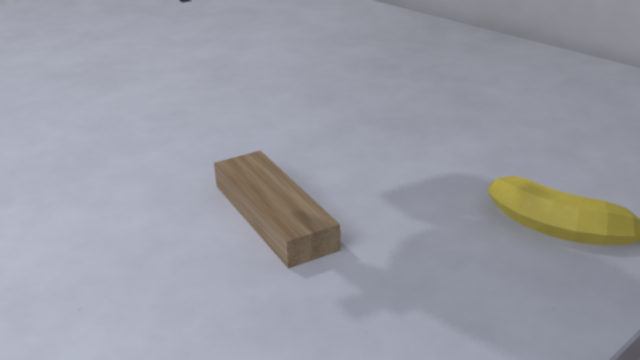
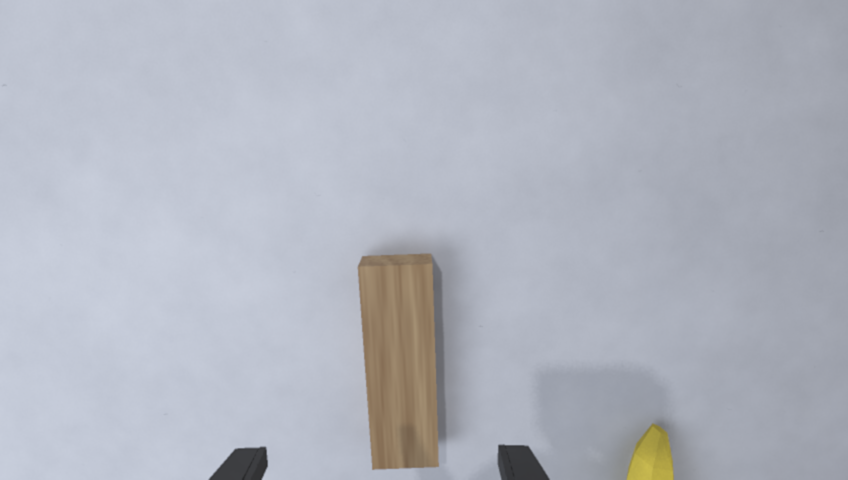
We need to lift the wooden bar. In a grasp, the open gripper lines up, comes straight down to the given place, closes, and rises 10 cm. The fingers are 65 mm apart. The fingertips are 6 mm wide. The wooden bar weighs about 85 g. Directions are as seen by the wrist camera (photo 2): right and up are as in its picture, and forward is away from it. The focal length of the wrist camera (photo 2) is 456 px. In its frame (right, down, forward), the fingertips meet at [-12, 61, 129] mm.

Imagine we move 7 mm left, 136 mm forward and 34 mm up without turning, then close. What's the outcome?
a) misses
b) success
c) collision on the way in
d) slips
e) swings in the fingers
a
